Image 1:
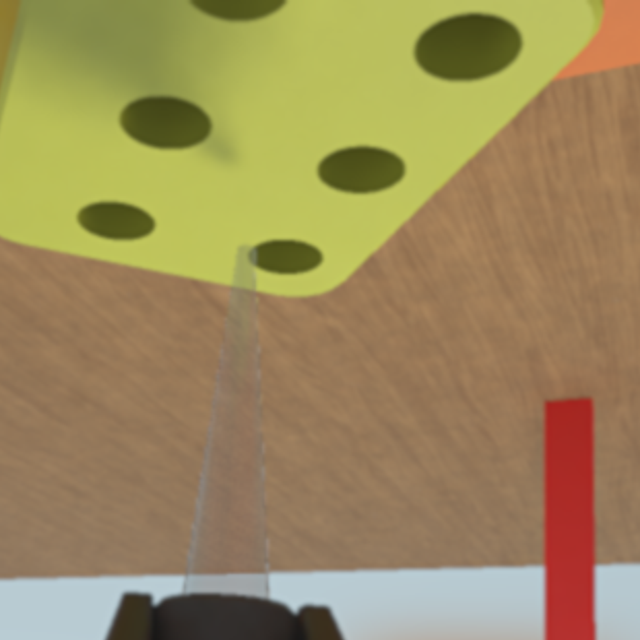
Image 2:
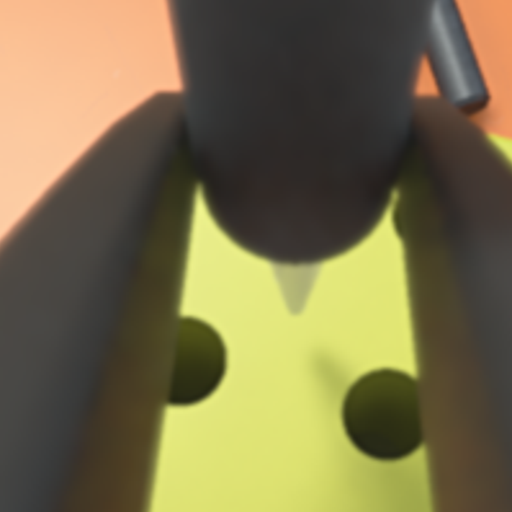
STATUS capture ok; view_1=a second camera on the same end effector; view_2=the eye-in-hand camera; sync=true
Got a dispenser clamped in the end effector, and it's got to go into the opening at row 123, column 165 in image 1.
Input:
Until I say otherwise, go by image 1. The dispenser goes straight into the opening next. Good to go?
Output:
Not yet. Move the dispenser 11.4 mm left and 11.3 mm to the near side. Then slide it straight in.
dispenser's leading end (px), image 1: (246, 248)
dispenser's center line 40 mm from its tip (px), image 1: (229, 540)
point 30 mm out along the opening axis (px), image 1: (148, 348)
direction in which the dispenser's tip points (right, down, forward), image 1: [0.06, -0.98, 0.20]
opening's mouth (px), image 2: (387, 413)
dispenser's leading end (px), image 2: (295, 307)
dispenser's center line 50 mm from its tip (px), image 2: (298, 165)
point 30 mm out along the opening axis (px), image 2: (405, 362)
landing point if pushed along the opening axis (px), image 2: (295, 327)
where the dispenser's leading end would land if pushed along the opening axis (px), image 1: (250, 178)
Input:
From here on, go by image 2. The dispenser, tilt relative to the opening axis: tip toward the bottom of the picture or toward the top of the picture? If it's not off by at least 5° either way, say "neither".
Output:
neither
